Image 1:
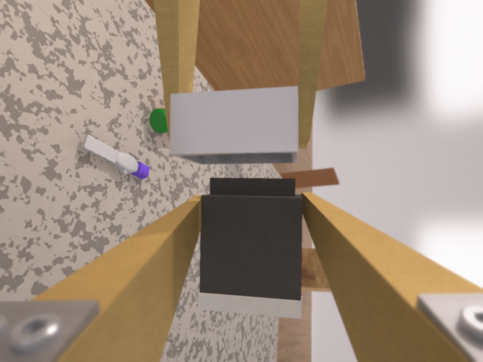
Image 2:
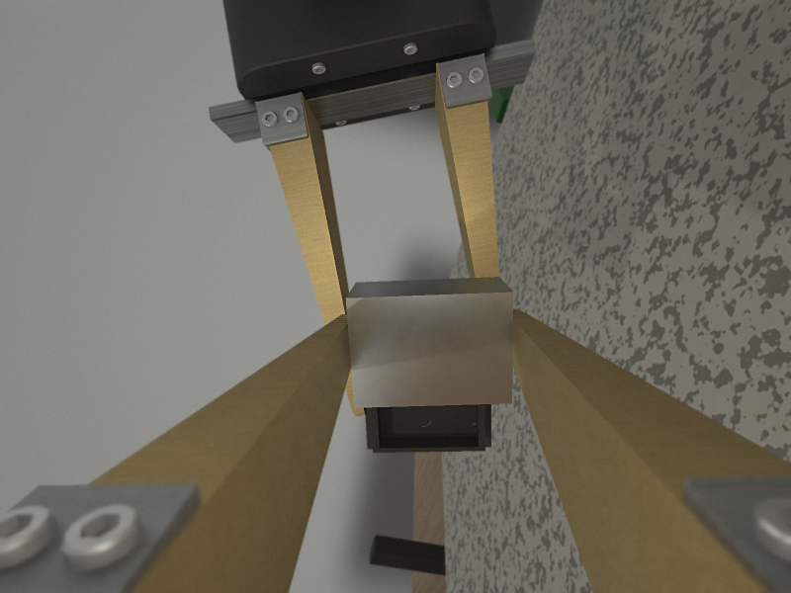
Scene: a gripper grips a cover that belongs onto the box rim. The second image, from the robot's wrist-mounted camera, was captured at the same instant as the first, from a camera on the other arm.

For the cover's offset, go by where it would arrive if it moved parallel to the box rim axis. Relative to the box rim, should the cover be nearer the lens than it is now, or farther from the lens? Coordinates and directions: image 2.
Farther

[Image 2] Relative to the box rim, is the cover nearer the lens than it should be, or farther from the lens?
Nearer

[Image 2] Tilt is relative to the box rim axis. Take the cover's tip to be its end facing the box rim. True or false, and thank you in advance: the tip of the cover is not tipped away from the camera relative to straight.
True

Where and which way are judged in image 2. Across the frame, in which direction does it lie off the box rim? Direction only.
right

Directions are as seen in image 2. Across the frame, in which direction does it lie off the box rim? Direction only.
right
